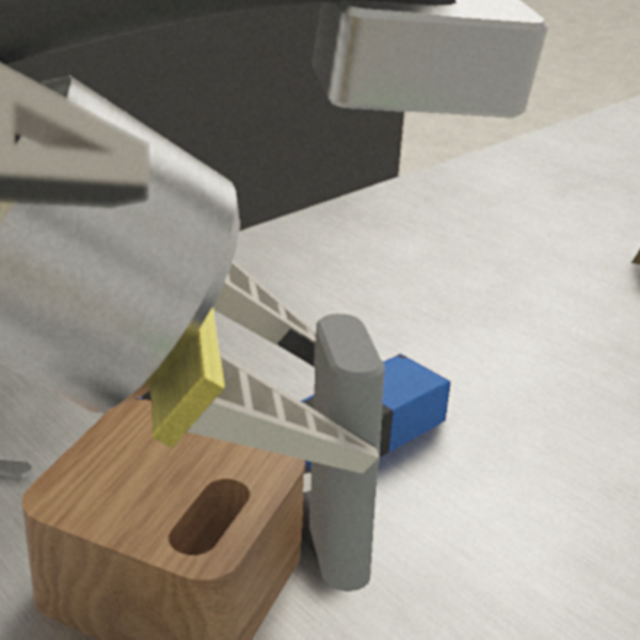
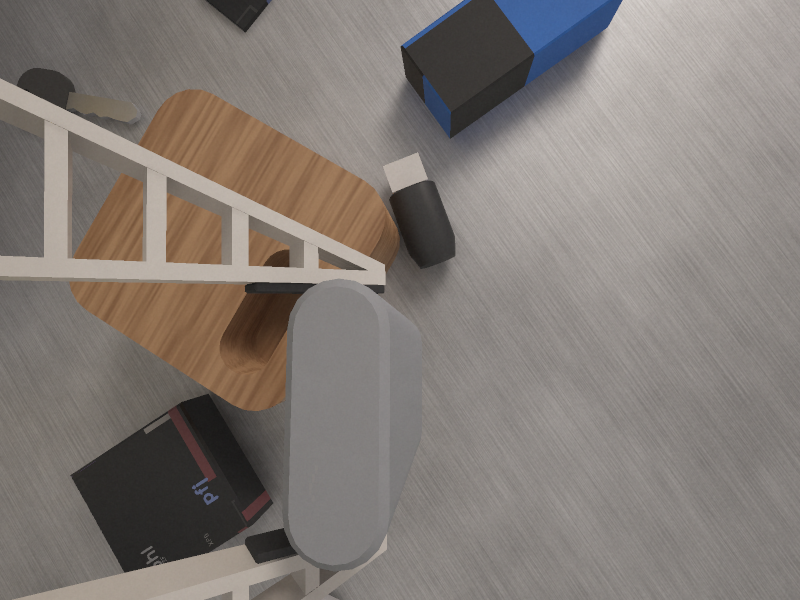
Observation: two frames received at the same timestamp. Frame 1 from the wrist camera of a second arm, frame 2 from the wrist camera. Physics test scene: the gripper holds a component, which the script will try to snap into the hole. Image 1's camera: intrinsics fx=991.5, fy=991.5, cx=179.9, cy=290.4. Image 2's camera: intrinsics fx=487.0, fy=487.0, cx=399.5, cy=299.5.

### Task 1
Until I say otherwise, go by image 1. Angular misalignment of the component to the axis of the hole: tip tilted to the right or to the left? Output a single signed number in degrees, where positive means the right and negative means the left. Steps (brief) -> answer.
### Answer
Tip at (338, 551)
50 mm back along its center line: (345, 406)
If it were straight, that would be at (349, 413)
The difference has a component of 3.4 px to the left
At about 3.69 px/mm, that's 3.4 / 3.69 = 0.9 mm
Its tail end leans asin(0.9 / 50) = 1° that way, so its tip points to the right
=> 1
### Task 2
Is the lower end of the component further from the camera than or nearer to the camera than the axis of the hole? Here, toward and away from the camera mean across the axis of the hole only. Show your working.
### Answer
Image 1: tip at (338, 551), hole at (210, 515)
Image 2: tip at (396, 385), hole at (266, 312)
Let g be the gap along the axis, d the offset away from image 1's camera, and s the offset to the right in image 1
s ≈ 39.3 mm
In image 1 it looks -10.5 mm out along the axis: 0.75 g + 0.66 d - 0.05 s = -10.5
In image 2 it looks 18.3 mm across the axis (down is positive): -0.99 d + 0.1 s = 18.3
Solving: g = 1.4 mm, d = -14.5 mm
=> Nearer
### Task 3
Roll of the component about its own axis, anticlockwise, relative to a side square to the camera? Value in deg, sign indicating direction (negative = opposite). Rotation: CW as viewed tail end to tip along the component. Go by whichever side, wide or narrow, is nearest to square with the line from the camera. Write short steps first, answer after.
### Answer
Across its tip, its midline runs from (319, 552) to (357, 551)
Square to the camera, that would run from (319, 550) to (358, 553)
So it's rolled about 12° anticlockwise
=> 12
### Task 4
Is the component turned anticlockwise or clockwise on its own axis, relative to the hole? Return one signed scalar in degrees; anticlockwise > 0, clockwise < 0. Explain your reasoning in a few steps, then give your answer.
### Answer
Across its tip, its midline runs from (319, 552) to (357, 551)
Matched to the hole, that would run from (320, 546) to (357, 557)
So it's rolled about 31° anticlockwise
=> 31
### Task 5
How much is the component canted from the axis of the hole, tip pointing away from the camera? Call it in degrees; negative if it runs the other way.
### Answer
-4
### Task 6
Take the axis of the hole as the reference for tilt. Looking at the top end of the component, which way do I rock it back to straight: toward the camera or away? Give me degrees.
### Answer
Toward the camera, 4°
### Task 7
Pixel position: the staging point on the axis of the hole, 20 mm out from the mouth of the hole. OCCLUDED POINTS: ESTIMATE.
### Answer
(210, 464)
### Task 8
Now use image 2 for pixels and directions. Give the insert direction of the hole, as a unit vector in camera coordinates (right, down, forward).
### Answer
[0.10, 0.04, 0.99]
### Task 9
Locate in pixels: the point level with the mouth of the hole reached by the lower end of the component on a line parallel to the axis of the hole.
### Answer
(397, 384)
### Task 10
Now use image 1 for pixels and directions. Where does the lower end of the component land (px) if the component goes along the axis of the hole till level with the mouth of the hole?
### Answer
(338, 555)
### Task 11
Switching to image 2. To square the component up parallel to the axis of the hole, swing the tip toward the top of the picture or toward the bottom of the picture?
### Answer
Up
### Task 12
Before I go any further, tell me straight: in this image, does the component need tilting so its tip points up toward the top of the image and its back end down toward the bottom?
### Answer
Yes
